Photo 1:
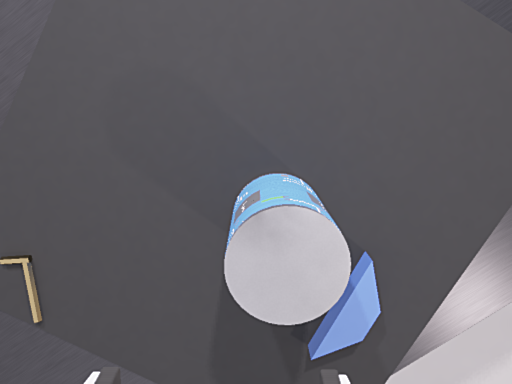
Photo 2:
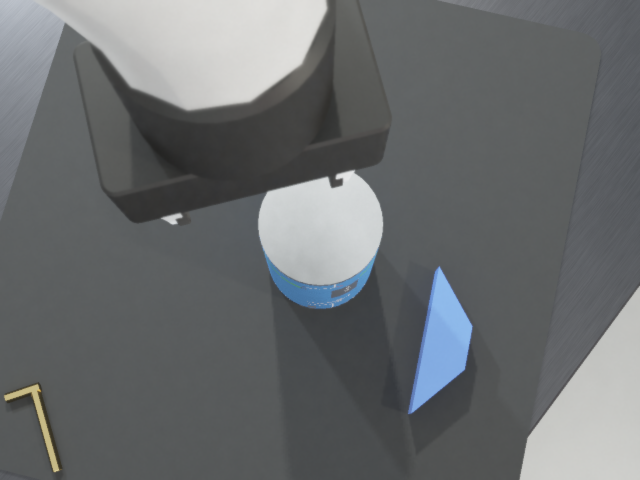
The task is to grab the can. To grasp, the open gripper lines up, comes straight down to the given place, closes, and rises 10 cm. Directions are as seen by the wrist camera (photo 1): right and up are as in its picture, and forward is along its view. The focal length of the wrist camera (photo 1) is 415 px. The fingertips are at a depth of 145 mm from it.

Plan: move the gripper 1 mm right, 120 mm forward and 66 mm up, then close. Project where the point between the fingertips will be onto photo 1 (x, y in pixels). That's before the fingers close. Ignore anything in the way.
(238, 192)

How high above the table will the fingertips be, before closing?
78 mm

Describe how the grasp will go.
A finger hits the can on the way in.

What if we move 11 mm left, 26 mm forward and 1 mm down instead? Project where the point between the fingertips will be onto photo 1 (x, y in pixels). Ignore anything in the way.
(198, 353)

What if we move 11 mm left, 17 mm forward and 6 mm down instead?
(195, 377)

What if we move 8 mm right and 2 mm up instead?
(243, 375)

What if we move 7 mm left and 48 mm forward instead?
(215, 334)
